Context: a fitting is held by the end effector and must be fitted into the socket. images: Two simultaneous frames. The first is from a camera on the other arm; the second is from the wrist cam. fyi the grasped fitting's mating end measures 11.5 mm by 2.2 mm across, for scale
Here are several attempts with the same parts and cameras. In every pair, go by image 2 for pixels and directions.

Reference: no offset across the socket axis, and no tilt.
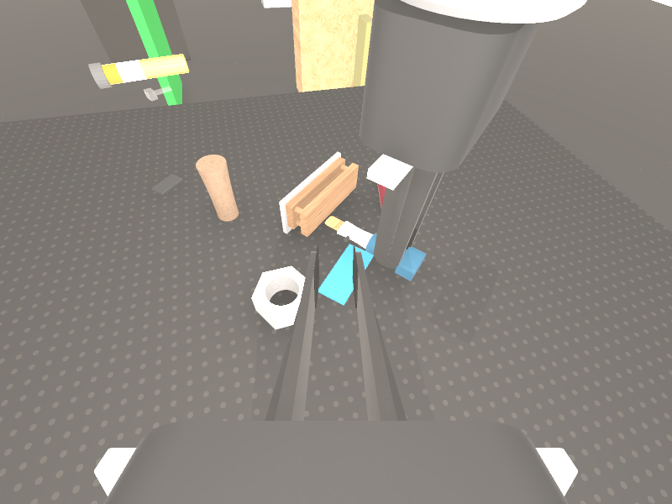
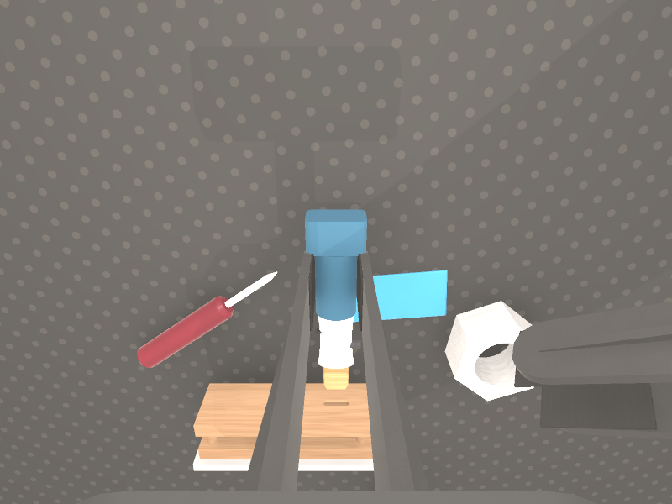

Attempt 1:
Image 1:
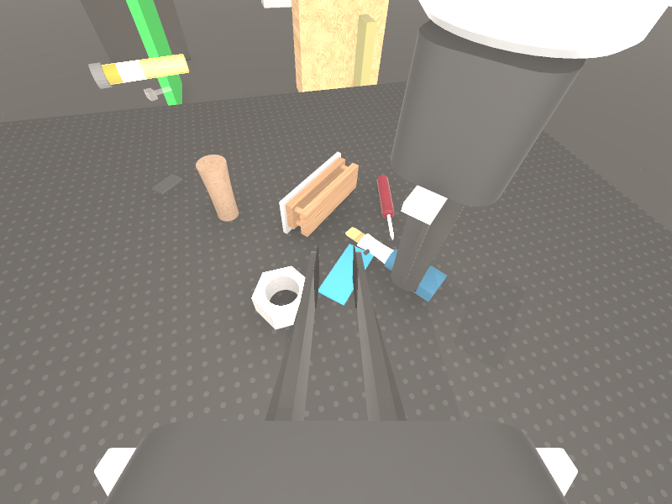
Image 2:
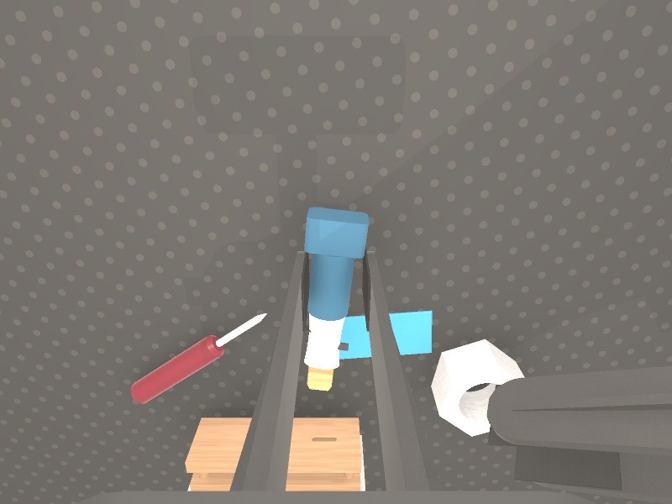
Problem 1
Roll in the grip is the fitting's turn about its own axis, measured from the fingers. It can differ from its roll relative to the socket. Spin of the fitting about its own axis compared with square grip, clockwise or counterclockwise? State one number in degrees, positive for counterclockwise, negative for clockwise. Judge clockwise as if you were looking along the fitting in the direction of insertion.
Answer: -2
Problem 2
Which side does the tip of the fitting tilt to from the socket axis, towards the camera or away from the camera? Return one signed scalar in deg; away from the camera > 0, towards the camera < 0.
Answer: 0
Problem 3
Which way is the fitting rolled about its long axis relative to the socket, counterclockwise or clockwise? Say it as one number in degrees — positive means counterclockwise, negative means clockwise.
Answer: -2
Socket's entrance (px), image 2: (324, 438)
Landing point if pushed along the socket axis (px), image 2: (319, 434)

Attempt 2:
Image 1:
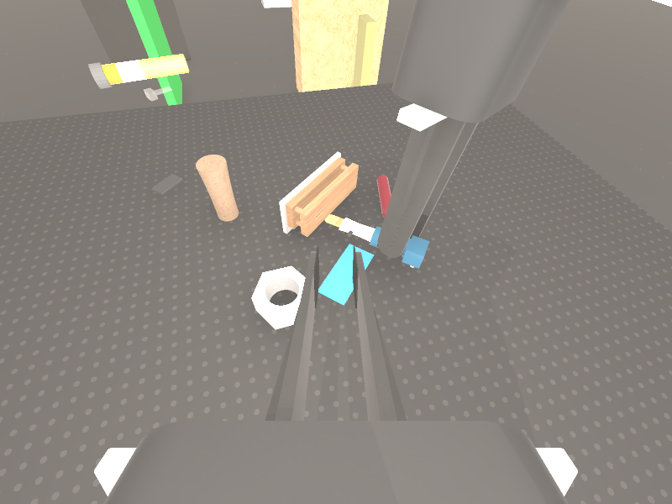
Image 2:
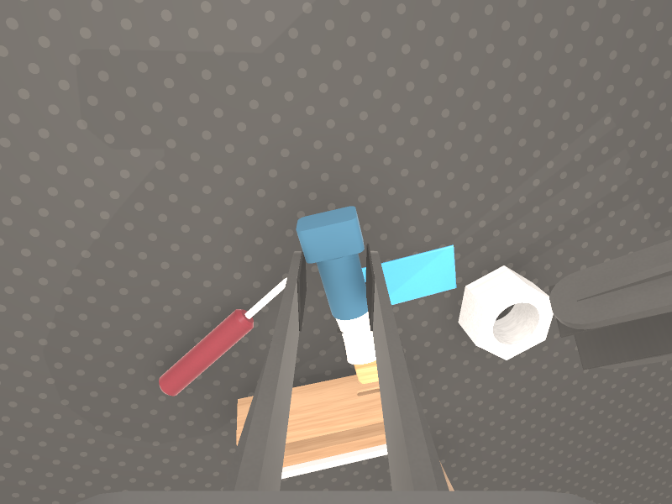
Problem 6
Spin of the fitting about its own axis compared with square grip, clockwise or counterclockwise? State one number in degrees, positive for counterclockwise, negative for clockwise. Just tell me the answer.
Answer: 0
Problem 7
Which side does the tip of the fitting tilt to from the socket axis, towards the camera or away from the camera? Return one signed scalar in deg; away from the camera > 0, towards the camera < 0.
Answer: 2
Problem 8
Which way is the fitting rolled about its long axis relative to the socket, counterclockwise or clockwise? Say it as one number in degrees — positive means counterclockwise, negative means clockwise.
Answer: -10
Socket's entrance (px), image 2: (369, 391)
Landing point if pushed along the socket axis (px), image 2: (372, 395)

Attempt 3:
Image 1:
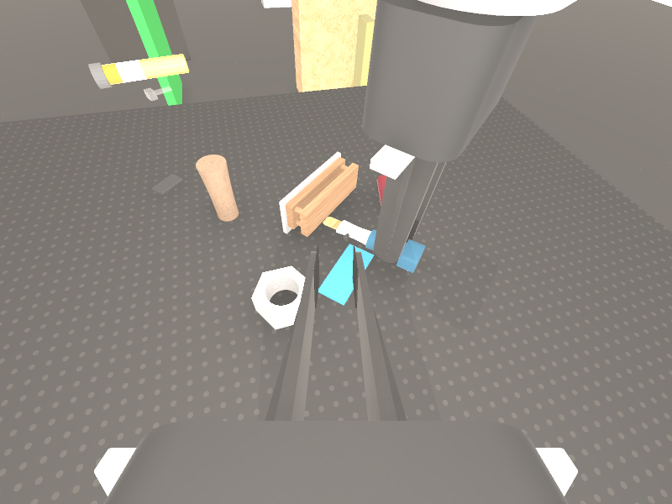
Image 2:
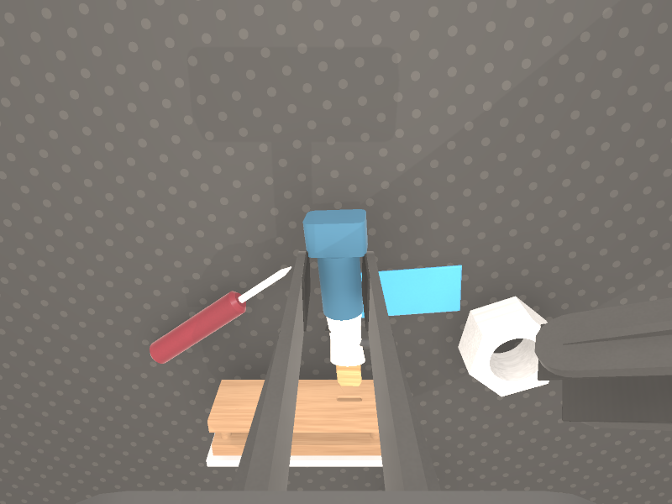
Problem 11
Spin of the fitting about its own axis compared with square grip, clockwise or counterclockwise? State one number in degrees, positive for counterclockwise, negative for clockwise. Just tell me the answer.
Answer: -7
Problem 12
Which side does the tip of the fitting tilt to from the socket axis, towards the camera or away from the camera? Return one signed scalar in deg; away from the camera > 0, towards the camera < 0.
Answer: 2
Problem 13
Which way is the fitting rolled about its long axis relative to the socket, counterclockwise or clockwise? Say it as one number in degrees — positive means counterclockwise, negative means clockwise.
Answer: -7
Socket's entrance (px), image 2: (349, 398)
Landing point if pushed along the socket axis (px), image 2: (349, 395)

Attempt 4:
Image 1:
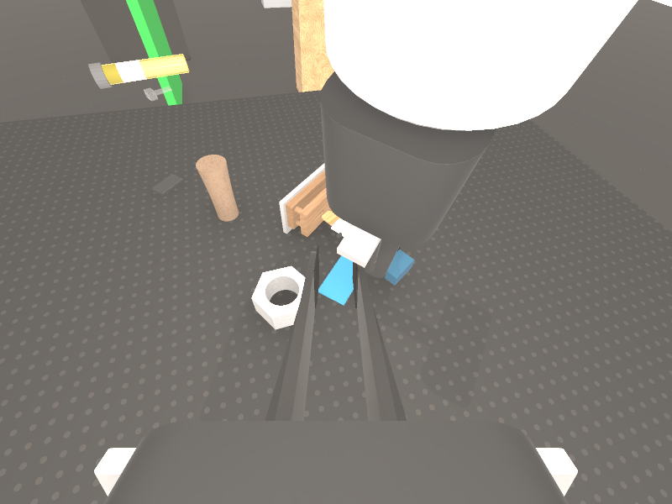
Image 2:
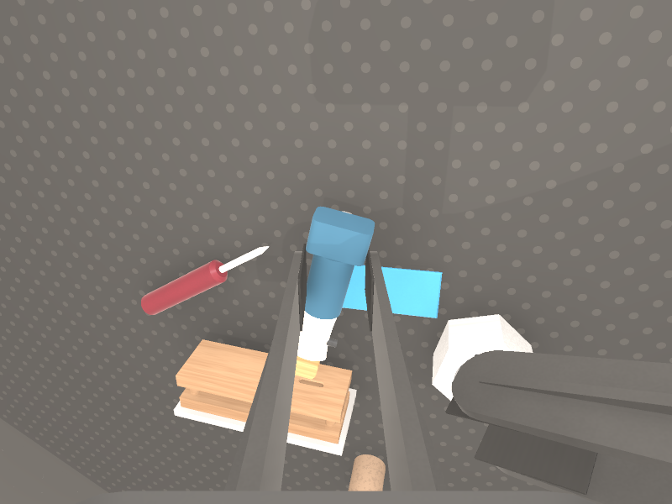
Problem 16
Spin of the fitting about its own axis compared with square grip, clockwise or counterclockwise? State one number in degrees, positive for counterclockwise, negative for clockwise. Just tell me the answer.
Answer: -8
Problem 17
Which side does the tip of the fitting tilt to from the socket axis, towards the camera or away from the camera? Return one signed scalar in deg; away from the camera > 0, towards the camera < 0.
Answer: 2
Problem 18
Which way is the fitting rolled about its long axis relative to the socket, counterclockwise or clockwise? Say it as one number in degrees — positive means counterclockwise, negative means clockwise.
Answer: 4
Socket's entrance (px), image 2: (311, 382)
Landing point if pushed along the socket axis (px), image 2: (303, 381)

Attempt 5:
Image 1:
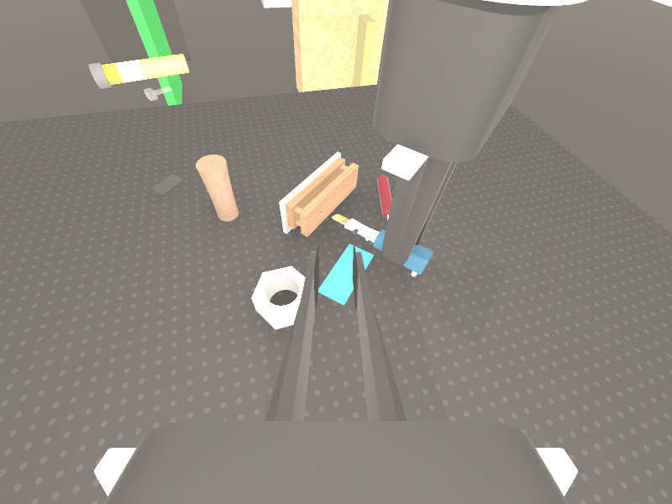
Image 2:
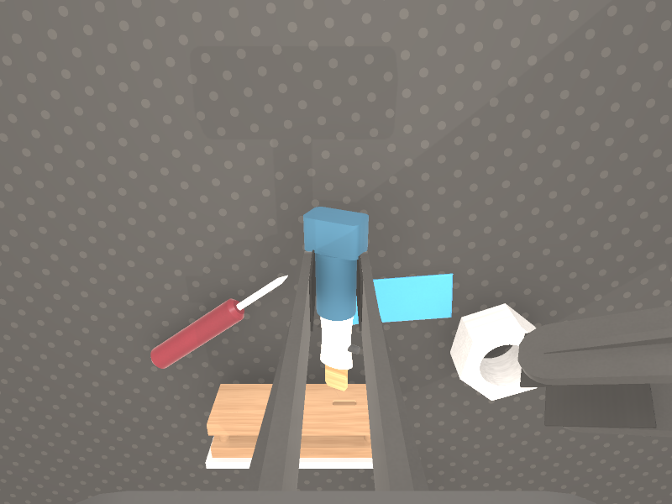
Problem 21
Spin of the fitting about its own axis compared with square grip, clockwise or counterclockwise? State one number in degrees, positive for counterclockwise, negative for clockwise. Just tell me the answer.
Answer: -25
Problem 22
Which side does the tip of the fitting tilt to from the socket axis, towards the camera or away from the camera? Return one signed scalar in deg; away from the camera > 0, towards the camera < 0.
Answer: 1
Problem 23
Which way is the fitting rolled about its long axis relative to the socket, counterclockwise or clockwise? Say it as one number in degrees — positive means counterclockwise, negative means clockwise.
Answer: -25
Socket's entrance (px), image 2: (344, 402)
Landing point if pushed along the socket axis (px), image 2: (336, 408)
